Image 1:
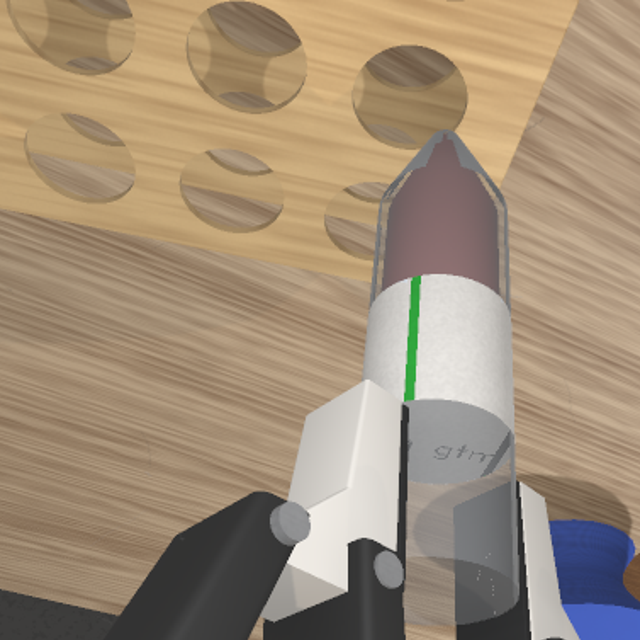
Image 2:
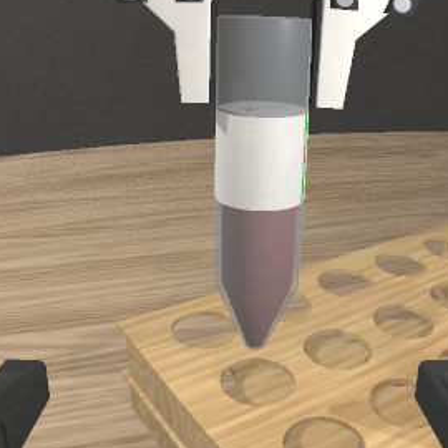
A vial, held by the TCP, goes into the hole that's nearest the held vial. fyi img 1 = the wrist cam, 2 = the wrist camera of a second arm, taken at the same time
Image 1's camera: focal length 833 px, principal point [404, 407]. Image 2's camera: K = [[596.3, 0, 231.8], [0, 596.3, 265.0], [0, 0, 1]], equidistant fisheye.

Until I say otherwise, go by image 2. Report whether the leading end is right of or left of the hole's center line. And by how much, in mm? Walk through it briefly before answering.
Leading end at [254, 345], hole at [257, 381]
Gap along the axis ≈ 22.2 mm
Pushed straight in, it lands at [251, 396]
Its miss has a component of 5.2 px left
Scale that way ≈ 2.84 px/mm
Offset = 5.2 / 2.84 = 1.8 mm
So: left, 1.8 mm
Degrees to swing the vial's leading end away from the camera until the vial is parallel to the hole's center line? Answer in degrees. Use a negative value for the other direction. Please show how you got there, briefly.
If it were straight, the vial would be seen about 54° from end-on
It's seen about 57° from end-on
Its tail end leans 57 - 54 = 3° away from the camera, so its leading end points towards the camera
So: 3
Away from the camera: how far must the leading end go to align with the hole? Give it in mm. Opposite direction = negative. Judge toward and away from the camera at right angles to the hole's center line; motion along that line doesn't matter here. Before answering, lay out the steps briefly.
Image 2: leading end at [254, 345], hole at [257, 381]
Image 1: leading end at [445, 142], hole at [409, 100]
Let g be the gap along the axis, d the offset away from image 2's camera, and s the offset to the right in image 2
s ≈ -1.8 mm
In image 2 it looks 11.6 mm out along the axis: 0.77 g + 0.64 d = 11.6
In image 1 it looks 7.9 mm across the axis (right is positive): -0.76 d - 0.65 s = 7.9
Solving: g = 22.4 mm, d = -8.9 mm
So: 8.9
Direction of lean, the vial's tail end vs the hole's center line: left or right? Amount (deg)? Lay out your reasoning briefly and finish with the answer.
Leading end at [254, 345]
50 mm back along its center line: [259, 198]
If it were straight, that would be at [263, 202]
The difference has a component of 3.8 px left
At about 3.49 px/mm, that's 3.8 / 3.49 = 1.1 mm
Its tail end leans asin(1.1 / 50) = 1° that way, so its leading end points right
So: left, 1°
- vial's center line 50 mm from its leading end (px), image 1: [439, 320]
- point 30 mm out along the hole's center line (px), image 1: [407, 180]
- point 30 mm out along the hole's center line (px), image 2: [262, 311]
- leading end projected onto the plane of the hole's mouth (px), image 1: [444, 84]
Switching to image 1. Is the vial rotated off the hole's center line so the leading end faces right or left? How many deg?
right, 2°
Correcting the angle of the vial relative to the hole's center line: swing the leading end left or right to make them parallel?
left
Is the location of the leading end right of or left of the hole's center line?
right
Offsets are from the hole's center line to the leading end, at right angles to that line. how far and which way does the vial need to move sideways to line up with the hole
8.0 mm left
